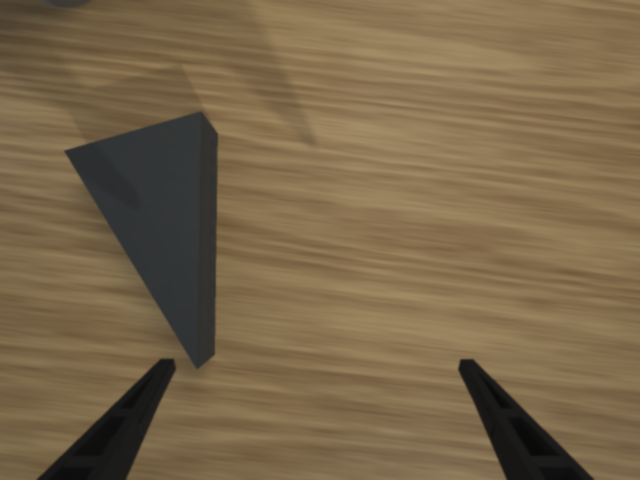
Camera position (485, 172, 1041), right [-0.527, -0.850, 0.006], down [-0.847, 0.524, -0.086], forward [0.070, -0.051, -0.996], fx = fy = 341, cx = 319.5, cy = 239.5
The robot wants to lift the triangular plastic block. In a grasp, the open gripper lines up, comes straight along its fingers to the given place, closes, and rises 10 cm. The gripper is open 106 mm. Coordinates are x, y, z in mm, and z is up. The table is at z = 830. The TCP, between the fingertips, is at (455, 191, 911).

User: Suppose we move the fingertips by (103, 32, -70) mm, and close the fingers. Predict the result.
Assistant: It's held firmly, and lifts cleanly.

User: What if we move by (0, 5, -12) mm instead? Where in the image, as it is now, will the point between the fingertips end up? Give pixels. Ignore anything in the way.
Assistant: (306, 362)

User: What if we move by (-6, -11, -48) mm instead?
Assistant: (341, 336)

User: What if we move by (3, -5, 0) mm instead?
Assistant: (324, 348)

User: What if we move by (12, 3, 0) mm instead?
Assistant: (294, 340)
